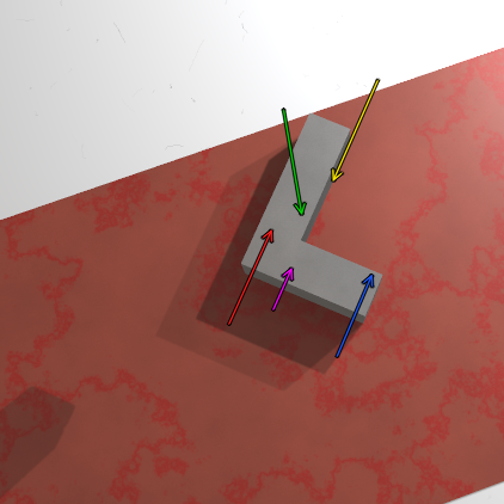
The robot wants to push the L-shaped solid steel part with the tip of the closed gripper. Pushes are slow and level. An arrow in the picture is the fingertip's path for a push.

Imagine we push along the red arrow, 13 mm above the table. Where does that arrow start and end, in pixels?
From [228, 324] to [271, 230]

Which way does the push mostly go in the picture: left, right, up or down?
up

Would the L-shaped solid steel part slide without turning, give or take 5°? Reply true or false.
false
